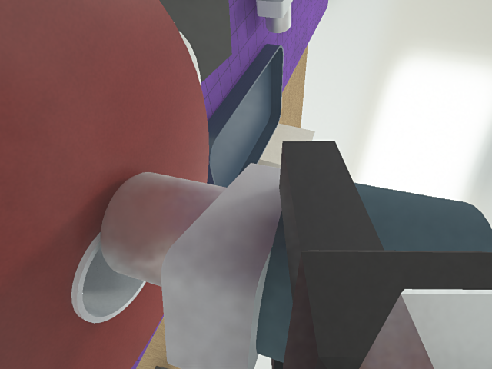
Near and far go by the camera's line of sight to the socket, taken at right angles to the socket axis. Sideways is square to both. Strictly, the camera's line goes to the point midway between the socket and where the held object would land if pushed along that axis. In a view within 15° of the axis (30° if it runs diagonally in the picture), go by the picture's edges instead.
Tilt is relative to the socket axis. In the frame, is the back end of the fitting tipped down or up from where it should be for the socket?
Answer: up
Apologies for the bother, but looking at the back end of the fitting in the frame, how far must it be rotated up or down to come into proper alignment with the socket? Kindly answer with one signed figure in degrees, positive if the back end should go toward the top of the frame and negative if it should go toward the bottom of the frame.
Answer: -5.3°
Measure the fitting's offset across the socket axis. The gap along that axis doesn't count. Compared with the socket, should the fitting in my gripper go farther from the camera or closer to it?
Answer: It should go farther from the camera.
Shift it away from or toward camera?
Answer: Away
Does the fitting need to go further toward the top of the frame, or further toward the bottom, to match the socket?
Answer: Further toward the bottom
